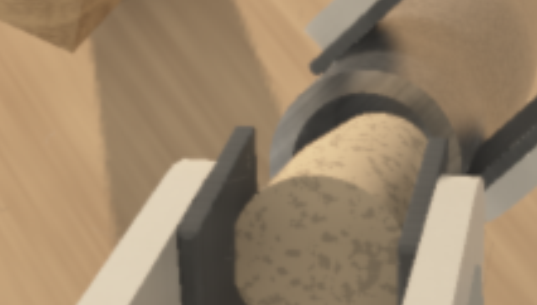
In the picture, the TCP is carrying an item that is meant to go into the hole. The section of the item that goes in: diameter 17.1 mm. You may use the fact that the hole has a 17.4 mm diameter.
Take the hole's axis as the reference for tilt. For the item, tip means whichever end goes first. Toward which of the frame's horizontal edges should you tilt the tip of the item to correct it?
Toward the bottom edge

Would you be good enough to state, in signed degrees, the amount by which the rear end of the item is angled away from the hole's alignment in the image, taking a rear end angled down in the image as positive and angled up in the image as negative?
+7.0°

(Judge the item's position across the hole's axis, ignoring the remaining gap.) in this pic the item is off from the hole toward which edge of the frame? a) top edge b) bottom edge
a

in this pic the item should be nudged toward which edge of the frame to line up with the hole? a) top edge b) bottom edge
b

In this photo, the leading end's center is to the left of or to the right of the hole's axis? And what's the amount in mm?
Right, 2.6 mm

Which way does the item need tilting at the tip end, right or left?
Left

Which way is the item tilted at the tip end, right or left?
Right

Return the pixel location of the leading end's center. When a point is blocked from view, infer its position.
(381, 169)

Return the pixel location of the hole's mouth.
(365, 165)

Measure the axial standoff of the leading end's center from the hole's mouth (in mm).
3.8 mm

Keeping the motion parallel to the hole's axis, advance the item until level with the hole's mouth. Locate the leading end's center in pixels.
(387, 160)

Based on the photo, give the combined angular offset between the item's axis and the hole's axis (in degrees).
8.5 degrees

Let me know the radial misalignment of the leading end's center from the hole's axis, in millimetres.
2.7 mm
